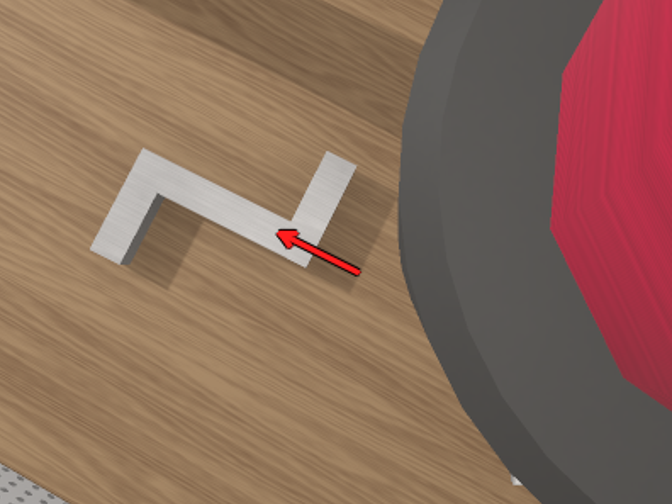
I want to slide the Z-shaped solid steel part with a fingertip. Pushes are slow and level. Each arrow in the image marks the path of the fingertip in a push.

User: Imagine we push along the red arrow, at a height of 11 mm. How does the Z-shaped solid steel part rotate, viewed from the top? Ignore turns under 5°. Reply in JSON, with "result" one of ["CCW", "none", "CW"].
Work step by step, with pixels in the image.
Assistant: The push goes from [357, 272] to [280, 233].
In the image, it goes mostly left.
The center of mass is at [226, 209].
The push's line passes through the center of mass.
Pushing left, through the center of mass, slides it with almost no turn.
Answer: {"result": "none"}
